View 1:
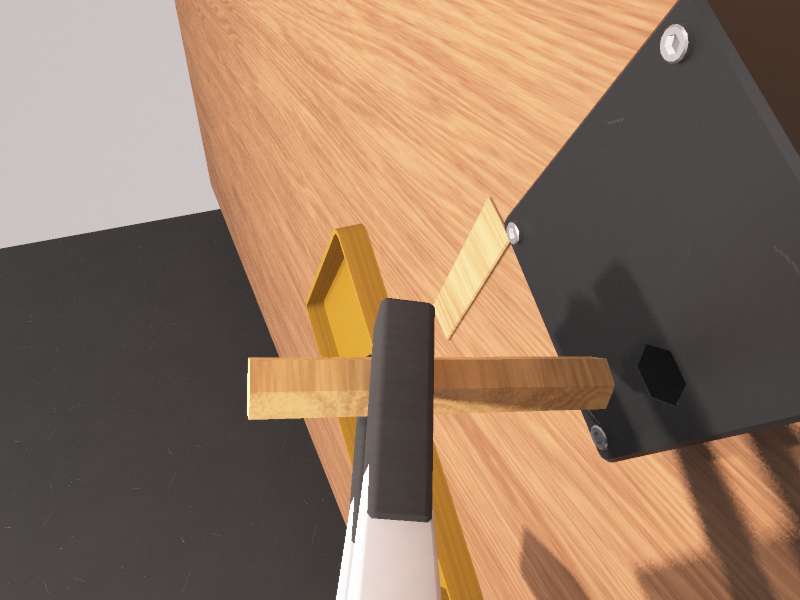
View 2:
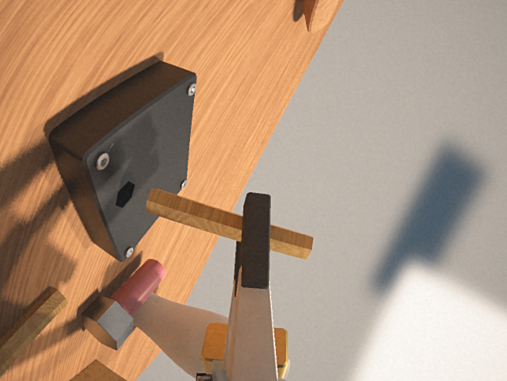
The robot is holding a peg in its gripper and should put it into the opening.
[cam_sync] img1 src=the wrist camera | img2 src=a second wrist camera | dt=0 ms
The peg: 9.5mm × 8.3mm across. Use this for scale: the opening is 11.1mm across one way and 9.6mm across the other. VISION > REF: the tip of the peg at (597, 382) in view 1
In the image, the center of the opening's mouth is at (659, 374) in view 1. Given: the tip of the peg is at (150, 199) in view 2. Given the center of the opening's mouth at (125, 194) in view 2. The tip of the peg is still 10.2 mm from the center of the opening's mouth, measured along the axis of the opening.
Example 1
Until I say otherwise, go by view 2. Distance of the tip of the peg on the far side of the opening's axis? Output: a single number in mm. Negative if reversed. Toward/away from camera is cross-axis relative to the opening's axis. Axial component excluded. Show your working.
View 2: tip at (150, 199), opening at (125, 194)
View 1: tip at (597, 382), opening at (659, 374)
Let g be the gap along the axis, d the offset away from view 2's camera, and s the offset downward in view 2
s ≈ -3.1 mm
In view 2 it looks 8.4 mm out along the axis: 0.88 g + 0.48 d + 0.01 s = 8.4
In view 1 it looks 9.6 mm out along the axis: 0.79 g - 0.53 d - 0.31 s = 9.6
Solving: g = 10.2 mm, d = -1.1 mm
=> -1.1
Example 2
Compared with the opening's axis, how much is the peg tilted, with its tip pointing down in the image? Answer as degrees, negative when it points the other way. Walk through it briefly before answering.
Tip at (150, 199)
50 mm back along its center line: (289, 242)
If it were straight, that would be at (283, 270)
The difference has a component of 29.7 px up in the image
At about 2.99 px/mm, that's 29.7 / 2.99 = 9.9 mm
Its tail end leans asin(9.9 / 50) = 11° that way, so its tip points down in the image
=> 11
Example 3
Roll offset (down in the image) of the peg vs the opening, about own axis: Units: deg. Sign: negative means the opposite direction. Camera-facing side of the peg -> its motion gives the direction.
9
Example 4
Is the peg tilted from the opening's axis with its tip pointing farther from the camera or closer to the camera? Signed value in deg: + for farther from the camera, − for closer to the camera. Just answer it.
-9
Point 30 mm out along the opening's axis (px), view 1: (505, 427)
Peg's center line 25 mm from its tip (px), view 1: (459, 384)
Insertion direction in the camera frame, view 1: [0.92, -0.23, 0.31]
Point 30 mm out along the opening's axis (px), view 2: (196, 236)
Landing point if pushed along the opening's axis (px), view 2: (128, 186)
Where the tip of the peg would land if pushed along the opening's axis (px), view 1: (645, 366)
